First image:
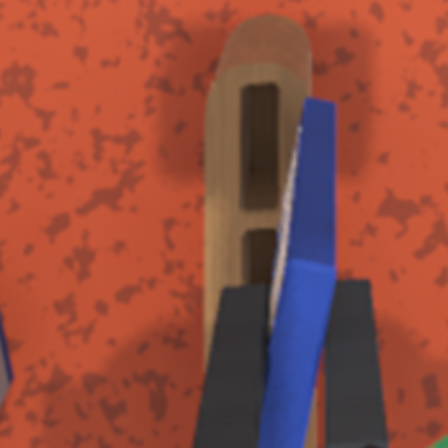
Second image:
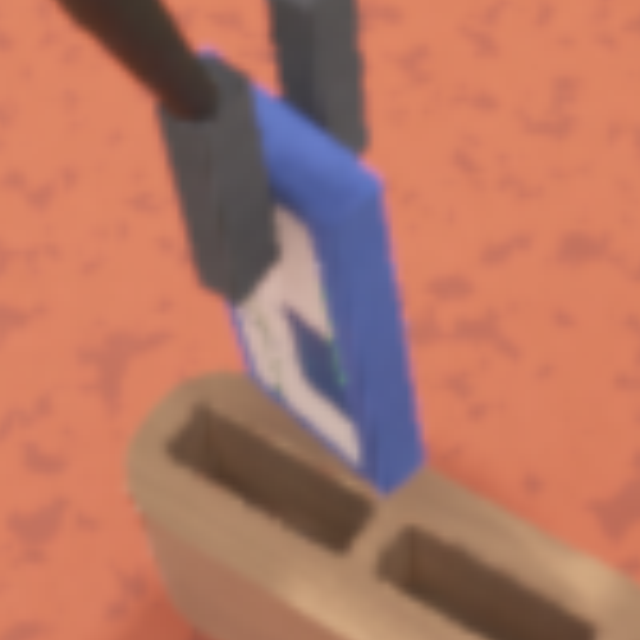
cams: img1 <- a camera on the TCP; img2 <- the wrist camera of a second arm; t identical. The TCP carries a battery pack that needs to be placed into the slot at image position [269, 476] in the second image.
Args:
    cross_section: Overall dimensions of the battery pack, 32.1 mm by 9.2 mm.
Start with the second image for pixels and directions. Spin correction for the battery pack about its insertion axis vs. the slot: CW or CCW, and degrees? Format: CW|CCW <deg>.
CCW 13
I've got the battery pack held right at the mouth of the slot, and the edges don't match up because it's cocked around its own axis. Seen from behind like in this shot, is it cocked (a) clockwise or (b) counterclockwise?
a
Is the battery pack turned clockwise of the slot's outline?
Yes.
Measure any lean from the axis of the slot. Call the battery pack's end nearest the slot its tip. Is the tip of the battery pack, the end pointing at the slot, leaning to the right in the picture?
Yes
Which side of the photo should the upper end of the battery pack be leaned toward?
The right.
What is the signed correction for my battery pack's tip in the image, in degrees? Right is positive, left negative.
-3°
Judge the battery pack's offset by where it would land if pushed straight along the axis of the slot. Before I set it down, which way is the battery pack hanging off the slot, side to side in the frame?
Right
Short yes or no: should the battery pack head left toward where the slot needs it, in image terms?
Yes
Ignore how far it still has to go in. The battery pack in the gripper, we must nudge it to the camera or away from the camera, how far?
To the camera, 8 mm.
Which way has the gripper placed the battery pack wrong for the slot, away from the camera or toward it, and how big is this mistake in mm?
Away from the camera, 8 mm.
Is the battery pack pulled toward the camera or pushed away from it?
pushed
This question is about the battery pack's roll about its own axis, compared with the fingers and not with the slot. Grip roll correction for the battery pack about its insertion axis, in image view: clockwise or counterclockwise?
counterclockwise
